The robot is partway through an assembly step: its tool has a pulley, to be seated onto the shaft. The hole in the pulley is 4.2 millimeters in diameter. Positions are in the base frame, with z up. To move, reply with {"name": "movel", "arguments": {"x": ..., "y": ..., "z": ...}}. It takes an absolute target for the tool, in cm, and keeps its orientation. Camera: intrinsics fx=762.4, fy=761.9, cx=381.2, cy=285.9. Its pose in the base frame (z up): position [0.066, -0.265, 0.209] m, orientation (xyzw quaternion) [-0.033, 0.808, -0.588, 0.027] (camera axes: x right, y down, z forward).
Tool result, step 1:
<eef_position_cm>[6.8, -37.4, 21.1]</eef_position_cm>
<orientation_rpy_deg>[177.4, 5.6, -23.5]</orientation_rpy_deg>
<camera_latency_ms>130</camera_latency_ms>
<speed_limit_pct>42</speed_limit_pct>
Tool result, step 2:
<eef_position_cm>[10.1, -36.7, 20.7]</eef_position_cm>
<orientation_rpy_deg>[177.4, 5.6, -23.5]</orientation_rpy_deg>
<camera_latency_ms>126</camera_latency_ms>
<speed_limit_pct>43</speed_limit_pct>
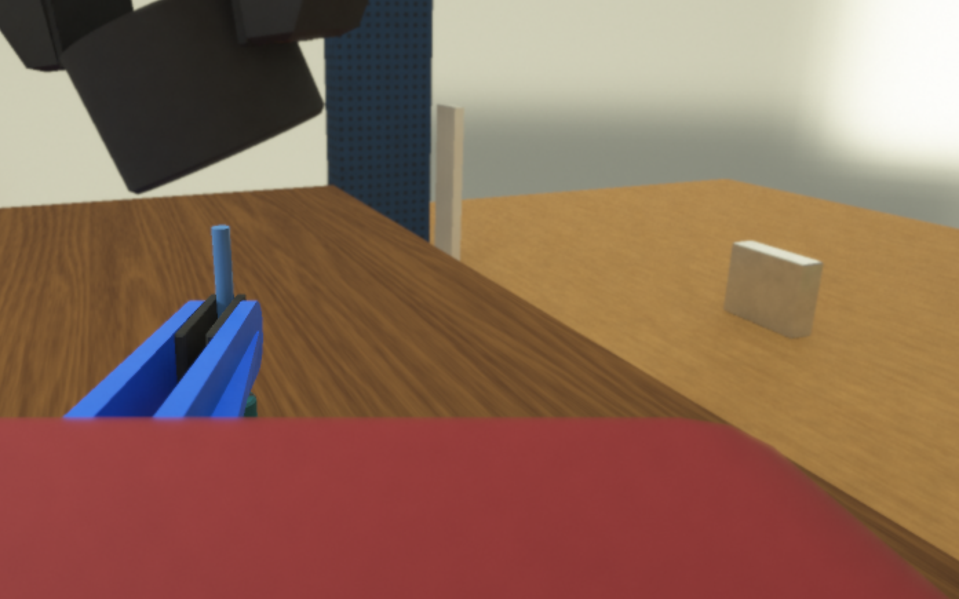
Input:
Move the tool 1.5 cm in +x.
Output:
{"name": "movel", "arguments": {"x": 11.6, "y": -36.7, "z": 20.7}}
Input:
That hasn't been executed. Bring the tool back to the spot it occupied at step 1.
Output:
{"name": "movel", "arguments": {"x": 6.8, "y": -37.4, "z": 21.1}}
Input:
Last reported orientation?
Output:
[177.4, 5.6, -23.5]
